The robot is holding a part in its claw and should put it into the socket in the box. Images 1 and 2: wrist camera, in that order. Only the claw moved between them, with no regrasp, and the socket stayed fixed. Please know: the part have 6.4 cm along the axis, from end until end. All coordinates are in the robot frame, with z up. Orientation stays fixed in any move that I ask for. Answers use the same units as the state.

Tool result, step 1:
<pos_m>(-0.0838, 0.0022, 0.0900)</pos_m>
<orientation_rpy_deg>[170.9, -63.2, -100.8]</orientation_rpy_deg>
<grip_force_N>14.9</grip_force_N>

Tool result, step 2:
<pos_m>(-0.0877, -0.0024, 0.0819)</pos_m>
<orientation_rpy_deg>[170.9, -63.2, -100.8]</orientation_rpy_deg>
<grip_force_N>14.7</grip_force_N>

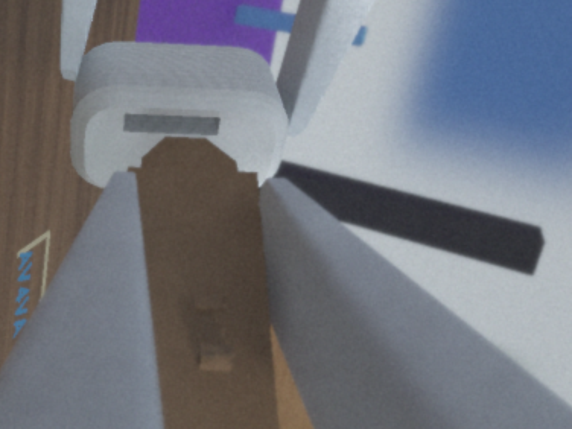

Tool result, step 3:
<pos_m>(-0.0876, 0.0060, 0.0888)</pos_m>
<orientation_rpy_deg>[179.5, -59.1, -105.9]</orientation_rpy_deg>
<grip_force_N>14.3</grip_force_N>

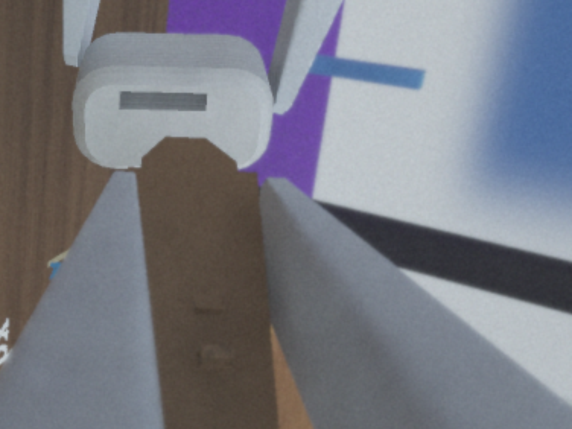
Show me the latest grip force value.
14.3 N

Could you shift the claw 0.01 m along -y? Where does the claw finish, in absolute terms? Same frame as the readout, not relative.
(-0.0876, -0.0040, 0.0888)
